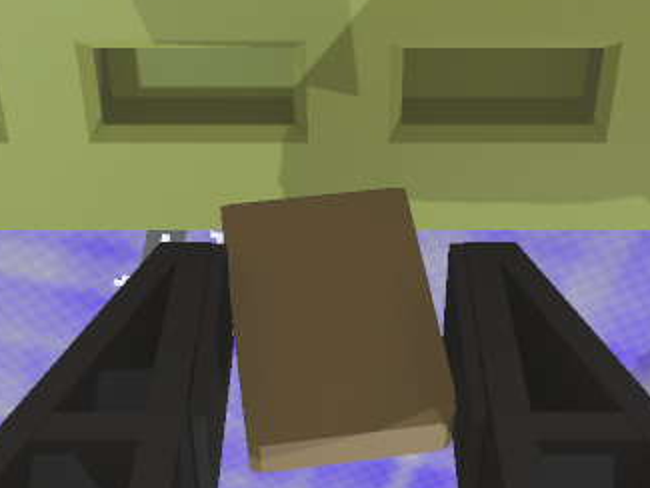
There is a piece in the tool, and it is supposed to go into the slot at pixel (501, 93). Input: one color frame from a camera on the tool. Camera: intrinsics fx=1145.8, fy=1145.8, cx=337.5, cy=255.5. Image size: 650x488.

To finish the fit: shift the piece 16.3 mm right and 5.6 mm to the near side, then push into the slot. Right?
Not yet. Tilt the piece's back end 7 degrees left and 17 degrees to the near side, pivoting on its leading end. Then make that move, and guide it straight in.
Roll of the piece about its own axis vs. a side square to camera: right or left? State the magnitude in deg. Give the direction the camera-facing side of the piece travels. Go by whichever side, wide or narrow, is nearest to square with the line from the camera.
7 degrees right
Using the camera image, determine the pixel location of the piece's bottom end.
[312, 212]
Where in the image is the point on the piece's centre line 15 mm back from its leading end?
[339, 367]
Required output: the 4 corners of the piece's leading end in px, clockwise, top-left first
[229, 204], [393, 187], [390, 219], [232, 236]
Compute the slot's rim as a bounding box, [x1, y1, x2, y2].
[401, 53, 606, 131]
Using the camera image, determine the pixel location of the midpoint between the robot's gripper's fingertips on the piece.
[337, 294]
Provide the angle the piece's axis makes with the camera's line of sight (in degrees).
51
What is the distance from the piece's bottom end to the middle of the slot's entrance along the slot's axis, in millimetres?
6.4
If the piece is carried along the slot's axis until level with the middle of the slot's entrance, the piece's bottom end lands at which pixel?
[313, 170]
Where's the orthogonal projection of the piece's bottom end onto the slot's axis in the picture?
[511, 133]
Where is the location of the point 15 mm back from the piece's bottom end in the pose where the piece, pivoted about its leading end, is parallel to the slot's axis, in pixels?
[308, 331]
